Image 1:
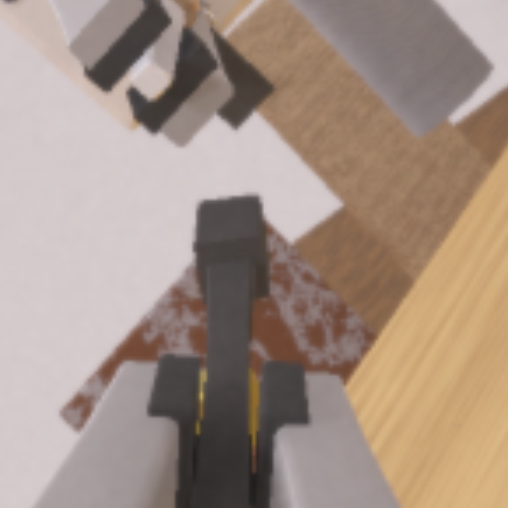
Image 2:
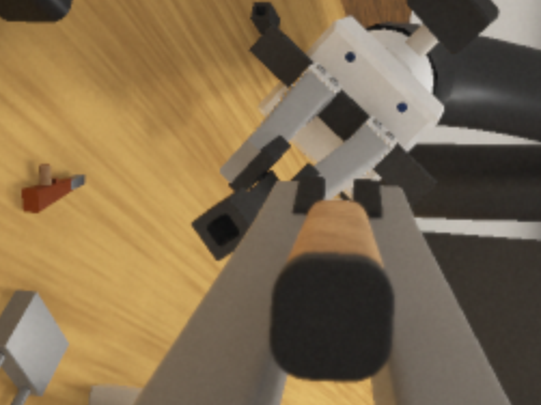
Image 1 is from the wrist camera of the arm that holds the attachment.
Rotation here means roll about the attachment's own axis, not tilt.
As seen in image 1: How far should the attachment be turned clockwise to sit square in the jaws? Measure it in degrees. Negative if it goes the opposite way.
12
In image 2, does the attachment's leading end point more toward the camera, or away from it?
toward
